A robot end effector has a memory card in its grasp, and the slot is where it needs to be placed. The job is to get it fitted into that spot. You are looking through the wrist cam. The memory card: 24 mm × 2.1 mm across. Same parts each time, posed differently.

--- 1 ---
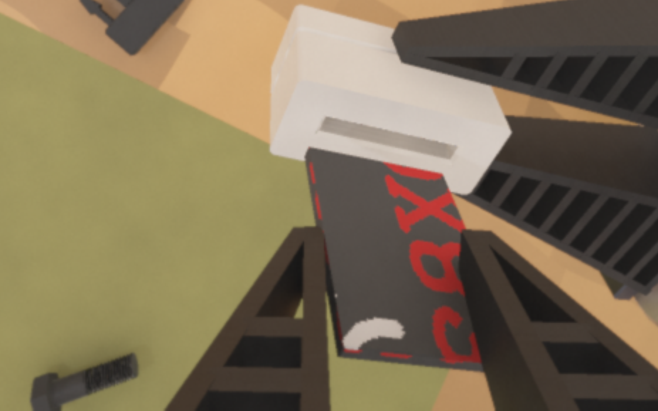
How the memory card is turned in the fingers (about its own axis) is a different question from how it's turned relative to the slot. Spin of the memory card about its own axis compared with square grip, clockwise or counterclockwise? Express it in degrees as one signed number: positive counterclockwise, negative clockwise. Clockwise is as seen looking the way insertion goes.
-20
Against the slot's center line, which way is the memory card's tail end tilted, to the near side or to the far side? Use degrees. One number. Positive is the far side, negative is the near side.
-2
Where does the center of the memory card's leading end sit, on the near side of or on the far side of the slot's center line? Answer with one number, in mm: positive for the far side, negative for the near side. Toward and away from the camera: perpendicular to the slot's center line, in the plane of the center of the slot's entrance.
-4.2
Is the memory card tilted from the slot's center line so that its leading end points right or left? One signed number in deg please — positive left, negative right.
5
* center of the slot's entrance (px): (390, 141)

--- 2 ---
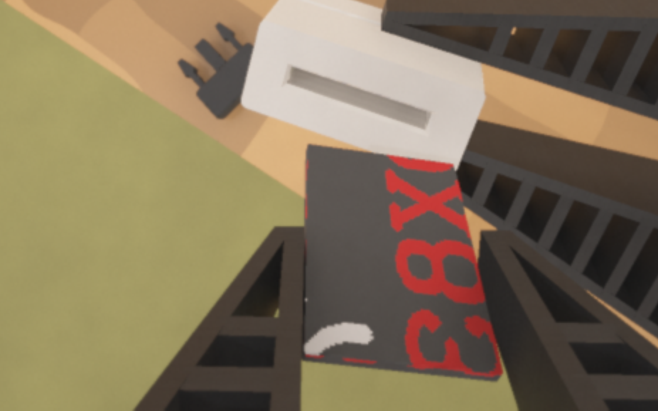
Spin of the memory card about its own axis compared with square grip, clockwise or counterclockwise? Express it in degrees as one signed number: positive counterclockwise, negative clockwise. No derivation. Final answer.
-10
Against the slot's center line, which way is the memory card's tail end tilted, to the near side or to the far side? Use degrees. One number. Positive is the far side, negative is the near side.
13
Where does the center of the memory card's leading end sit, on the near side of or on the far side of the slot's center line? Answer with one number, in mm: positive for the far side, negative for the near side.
4.3
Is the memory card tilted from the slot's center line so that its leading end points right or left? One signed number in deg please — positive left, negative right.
13
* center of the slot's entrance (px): (357, 99)

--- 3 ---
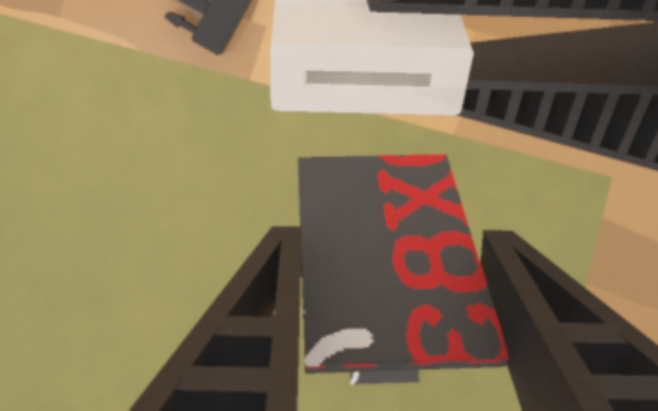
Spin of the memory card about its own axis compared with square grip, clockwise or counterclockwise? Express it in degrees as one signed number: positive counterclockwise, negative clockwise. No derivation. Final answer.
0
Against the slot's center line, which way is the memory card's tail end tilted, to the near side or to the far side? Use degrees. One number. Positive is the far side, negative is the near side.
-1
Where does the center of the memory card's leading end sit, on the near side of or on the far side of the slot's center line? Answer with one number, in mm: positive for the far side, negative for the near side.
-6.6
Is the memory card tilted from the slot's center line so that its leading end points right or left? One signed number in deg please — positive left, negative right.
3
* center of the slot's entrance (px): (368, 80)

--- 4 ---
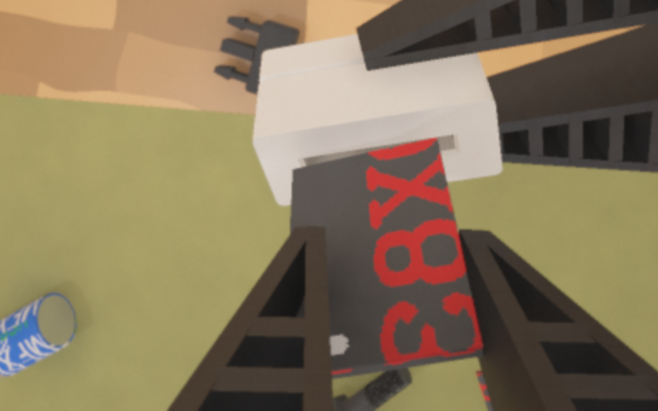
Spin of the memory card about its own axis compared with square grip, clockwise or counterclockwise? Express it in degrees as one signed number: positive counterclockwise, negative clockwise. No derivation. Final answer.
19
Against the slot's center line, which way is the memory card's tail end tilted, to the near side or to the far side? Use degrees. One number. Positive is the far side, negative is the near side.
0
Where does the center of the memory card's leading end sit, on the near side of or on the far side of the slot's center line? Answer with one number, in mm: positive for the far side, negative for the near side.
-3.5
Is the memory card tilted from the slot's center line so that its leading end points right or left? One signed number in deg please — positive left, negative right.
0
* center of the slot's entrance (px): (378, 156)

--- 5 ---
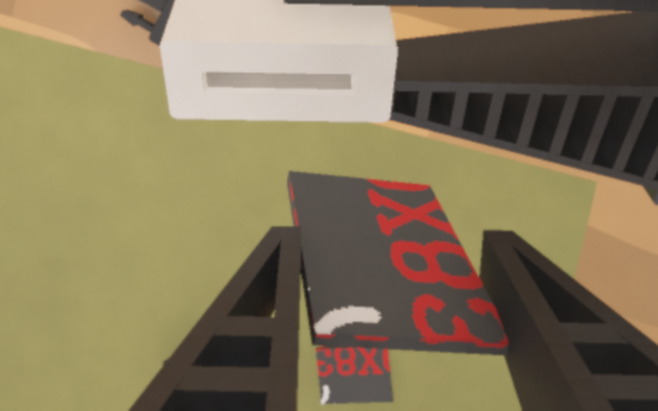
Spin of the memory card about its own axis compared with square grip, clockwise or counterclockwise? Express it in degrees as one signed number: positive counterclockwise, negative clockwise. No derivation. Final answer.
-10
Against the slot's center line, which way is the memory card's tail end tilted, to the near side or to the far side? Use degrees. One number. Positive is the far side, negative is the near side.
-17
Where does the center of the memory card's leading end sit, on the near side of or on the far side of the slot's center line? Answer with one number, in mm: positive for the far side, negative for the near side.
9.8
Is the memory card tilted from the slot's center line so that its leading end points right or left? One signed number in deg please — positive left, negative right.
8
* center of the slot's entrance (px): (279, 83)

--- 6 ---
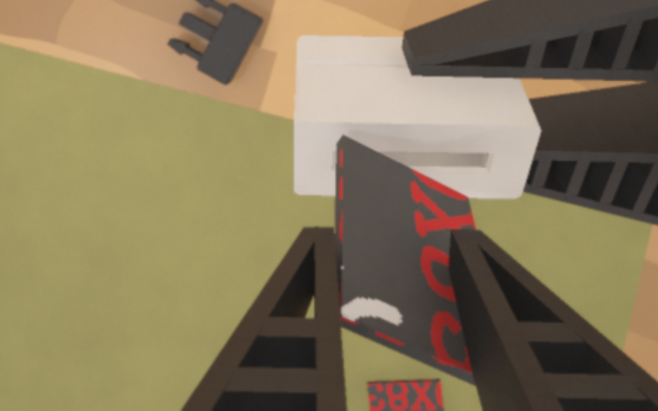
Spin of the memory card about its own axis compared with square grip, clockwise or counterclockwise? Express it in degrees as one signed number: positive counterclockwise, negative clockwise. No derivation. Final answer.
-29
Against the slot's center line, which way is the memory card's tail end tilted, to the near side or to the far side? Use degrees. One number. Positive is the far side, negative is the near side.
-9
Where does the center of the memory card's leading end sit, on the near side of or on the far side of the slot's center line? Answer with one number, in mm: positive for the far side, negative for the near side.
-1.7
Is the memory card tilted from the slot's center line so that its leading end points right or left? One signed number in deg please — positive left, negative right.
-1
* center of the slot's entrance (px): (412, 161)

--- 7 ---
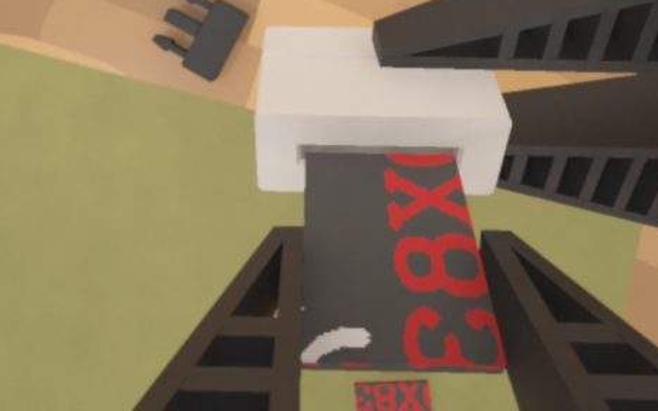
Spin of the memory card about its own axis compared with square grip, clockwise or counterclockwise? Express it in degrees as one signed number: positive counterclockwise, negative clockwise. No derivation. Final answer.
0
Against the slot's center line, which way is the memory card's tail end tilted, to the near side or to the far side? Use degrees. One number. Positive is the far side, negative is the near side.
0
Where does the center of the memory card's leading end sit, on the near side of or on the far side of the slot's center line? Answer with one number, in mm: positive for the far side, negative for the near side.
0.0
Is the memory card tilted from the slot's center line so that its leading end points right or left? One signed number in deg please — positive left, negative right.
0
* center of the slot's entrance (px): (379, 156)

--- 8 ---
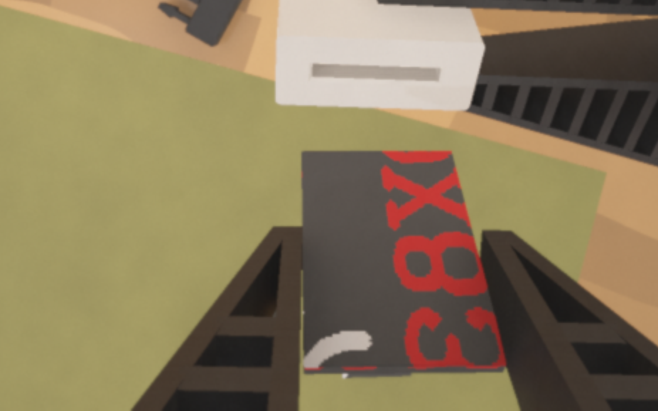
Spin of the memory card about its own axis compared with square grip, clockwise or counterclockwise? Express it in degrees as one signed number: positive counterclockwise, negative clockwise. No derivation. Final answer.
0
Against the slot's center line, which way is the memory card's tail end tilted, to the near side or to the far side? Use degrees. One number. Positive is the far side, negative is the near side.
1
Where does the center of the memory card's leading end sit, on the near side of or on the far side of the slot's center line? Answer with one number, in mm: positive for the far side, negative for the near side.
-4.9
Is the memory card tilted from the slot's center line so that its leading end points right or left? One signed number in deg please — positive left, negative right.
1
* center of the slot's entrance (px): (376, 74)
